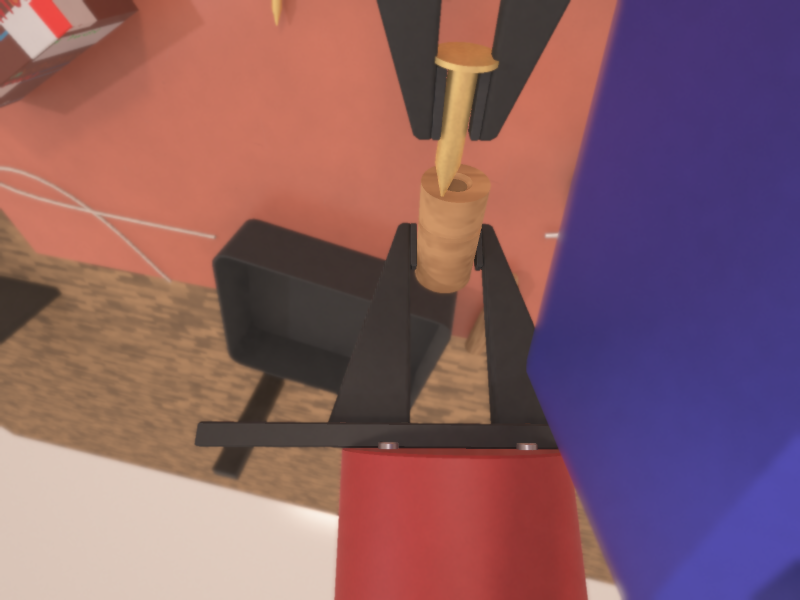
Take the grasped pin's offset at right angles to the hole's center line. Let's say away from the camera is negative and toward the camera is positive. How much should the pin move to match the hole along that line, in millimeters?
-7.0 mm
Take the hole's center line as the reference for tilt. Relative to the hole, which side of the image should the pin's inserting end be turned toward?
Right
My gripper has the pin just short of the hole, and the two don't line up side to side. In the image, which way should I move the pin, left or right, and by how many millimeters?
Right, 3.0 mm
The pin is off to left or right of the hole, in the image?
Left
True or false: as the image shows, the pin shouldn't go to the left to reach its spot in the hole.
True
